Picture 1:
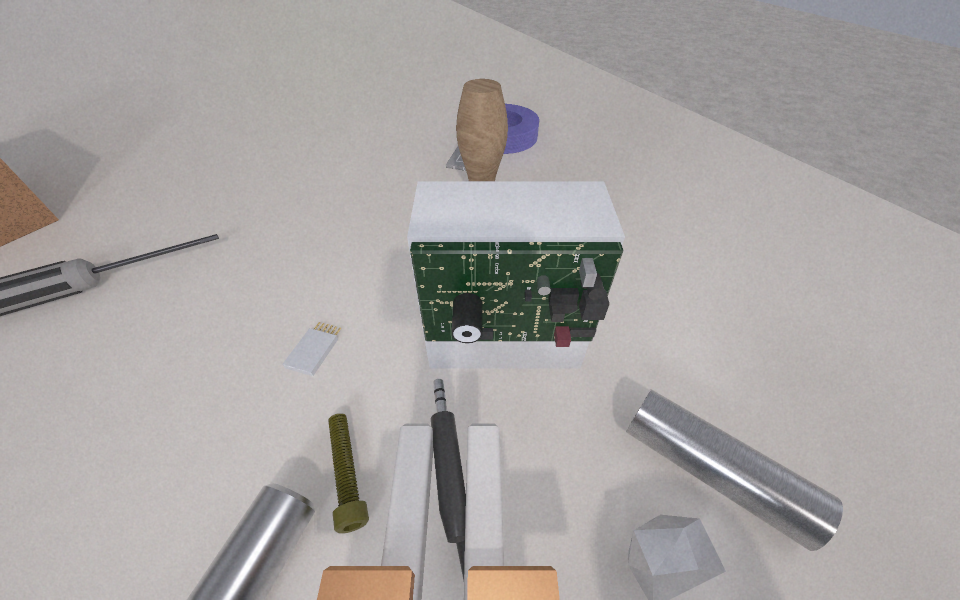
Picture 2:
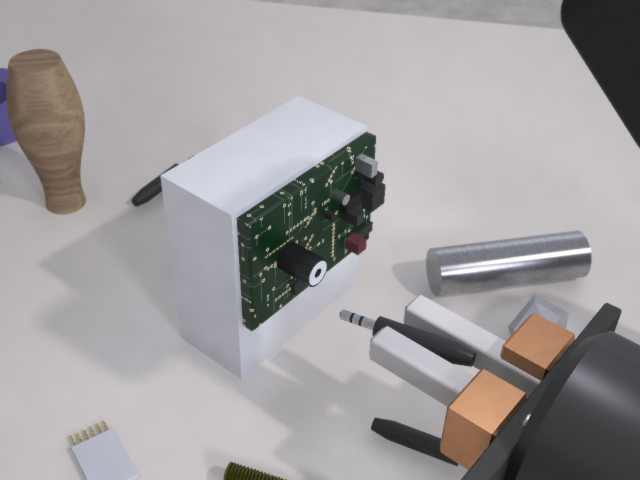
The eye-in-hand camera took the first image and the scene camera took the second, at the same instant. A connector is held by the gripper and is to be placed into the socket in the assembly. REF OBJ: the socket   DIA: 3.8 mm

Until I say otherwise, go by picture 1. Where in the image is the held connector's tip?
(438, 380)

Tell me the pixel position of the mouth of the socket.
(466, 334)

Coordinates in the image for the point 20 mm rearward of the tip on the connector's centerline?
(444, 435)

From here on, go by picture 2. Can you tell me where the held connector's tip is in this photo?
(340, 313)

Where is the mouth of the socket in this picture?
(317, 273)

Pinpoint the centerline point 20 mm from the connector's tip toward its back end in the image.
(393, 332)

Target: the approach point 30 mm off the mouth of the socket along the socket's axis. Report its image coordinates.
(385, 311)

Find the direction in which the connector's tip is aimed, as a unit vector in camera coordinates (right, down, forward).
[-0.87, -0.27, 0.42]

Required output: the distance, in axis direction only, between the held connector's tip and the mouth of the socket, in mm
18.1

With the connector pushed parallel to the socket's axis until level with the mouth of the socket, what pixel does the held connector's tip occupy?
(301, 290)

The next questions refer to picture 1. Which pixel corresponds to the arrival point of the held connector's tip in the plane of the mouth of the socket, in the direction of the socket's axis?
(441, 337)

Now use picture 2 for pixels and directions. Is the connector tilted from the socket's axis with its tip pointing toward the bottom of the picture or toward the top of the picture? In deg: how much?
11° down

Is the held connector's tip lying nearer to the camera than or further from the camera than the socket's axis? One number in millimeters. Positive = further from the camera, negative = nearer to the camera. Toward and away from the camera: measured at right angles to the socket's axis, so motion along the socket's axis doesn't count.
-4.5

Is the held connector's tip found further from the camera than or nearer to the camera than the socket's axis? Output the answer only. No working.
Nearer

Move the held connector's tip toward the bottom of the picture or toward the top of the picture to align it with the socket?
Up

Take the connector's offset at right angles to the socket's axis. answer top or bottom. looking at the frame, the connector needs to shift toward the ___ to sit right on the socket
top

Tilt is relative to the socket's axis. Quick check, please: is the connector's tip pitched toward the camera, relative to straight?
Yes

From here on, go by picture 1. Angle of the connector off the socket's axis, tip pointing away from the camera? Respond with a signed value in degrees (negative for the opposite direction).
6

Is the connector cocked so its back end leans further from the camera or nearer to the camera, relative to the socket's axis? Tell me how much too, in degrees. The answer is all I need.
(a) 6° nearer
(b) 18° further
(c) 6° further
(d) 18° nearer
a
